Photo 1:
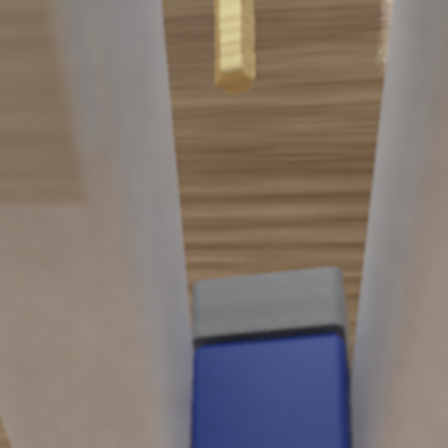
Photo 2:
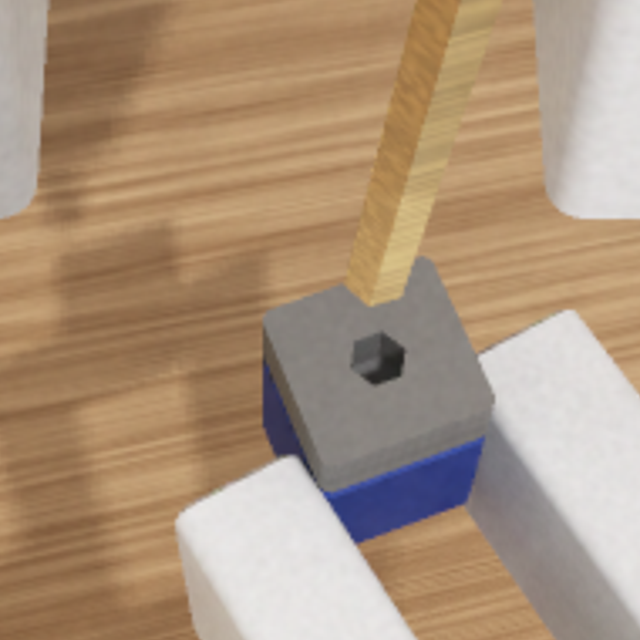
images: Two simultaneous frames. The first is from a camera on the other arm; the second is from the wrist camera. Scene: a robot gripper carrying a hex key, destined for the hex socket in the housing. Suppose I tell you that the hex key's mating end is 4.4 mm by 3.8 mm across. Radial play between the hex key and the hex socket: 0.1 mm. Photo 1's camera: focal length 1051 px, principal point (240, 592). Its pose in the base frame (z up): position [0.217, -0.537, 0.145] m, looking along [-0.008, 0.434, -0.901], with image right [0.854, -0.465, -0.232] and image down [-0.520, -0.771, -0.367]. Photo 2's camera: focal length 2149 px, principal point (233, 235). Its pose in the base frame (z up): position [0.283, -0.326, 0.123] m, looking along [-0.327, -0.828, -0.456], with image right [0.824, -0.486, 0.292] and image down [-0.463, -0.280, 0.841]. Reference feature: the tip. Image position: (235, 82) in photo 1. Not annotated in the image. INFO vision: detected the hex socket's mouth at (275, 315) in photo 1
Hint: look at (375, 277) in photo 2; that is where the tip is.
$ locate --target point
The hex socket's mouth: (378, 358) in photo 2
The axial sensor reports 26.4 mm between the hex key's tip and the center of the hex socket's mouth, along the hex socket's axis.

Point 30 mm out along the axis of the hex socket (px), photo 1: (271, 83)
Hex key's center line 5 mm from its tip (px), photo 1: (234, 42)
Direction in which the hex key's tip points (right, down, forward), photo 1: [0.01, 0.97, -0.23]
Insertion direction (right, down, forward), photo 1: [0.00, 0.94, -0.34]
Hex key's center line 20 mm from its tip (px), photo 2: (409, 162)
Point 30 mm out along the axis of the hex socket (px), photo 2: (401, 181)
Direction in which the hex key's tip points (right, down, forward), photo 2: [-0.03, 0.34, 0.94]
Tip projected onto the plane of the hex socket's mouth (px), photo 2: (358, 421)
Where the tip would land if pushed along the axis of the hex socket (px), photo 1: (234, 294)

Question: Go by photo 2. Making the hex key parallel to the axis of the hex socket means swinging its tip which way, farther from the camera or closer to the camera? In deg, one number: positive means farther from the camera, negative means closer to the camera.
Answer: -5

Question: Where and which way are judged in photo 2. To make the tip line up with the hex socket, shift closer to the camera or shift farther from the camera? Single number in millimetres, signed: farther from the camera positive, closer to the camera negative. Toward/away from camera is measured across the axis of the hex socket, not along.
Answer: 5.3

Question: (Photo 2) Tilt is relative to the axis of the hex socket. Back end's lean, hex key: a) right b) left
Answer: a

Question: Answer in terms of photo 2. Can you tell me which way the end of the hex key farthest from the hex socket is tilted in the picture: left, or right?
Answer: Right

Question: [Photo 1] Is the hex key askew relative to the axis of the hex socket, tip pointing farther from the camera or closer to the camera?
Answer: Farther

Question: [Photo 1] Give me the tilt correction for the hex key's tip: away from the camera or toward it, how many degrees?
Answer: Toward the camera, 6°
